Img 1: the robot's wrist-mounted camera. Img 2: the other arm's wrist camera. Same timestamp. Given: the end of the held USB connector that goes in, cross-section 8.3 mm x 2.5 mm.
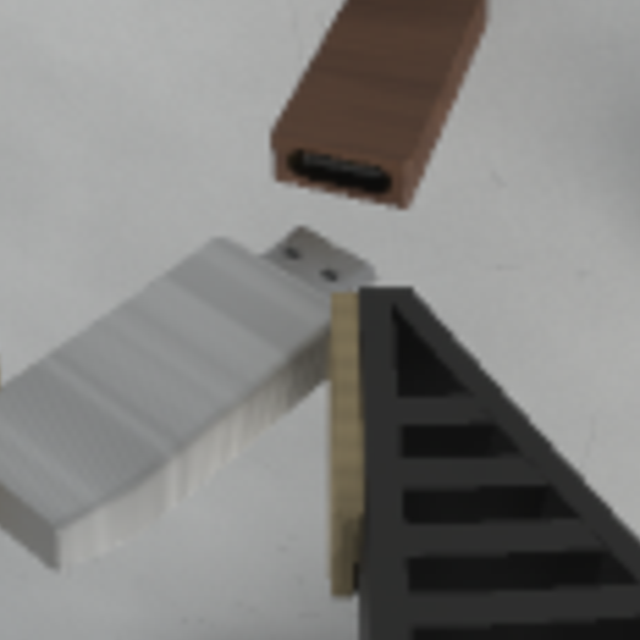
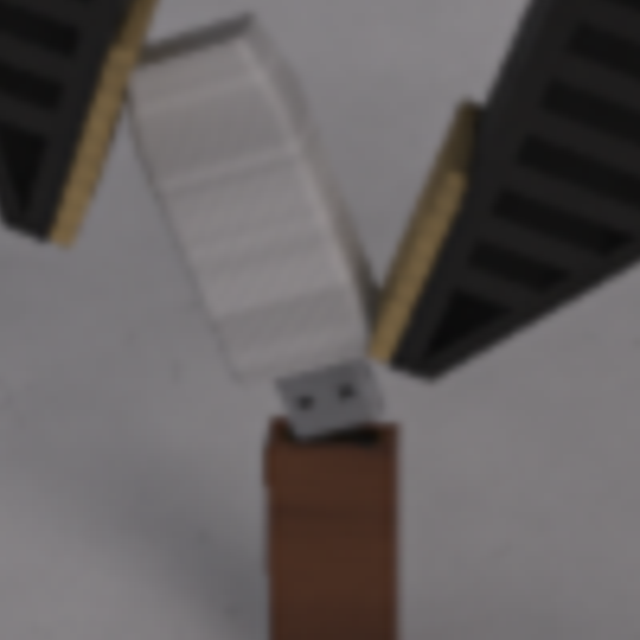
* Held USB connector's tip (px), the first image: [336, 254]
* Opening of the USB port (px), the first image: [338, 172]
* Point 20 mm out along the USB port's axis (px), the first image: [247, 351]
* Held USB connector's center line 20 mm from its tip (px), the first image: [161, 391]
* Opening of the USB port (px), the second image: [332, 435]
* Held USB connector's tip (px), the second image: [341, 423]
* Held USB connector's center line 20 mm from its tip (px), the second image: [257, 214]
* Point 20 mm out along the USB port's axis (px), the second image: [329, 232]
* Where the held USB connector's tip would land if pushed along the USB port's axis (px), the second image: [342, 466]
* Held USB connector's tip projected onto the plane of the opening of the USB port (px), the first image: [354, 218]
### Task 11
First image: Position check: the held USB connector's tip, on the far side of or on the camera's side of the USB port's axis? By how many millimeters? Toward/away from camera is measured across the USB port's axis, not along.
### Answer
4.0 mm to the far side
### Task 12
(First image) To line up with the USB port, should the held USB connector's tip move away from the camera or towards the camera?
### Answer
Towards
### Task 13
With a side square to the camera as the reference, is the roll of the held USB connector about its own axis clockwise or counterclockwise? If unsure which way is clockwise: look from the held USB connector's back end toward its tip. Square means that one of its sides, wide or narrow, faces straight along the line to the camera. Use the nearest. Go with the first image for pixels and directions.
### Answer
Counterclockwise
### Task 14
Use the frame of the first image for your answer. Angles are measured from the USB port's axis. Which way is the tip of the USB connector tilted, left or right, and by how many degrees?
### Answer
Right, 20 degrees
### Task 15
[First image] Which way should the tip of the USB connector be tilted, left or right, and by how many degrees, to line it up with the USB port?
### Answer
Left, 20 degrees
